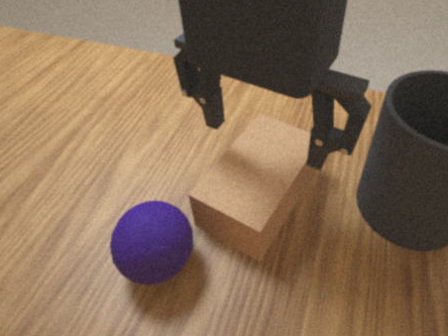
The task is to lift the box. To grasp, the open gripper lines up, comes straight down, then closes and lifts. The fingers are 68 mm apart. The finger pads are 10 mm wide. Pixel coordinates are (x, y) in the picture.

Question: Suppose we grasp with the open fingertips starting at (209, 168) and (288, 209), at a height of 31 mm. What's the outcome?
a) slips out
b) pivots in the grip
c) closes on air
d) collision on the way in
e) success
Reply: e
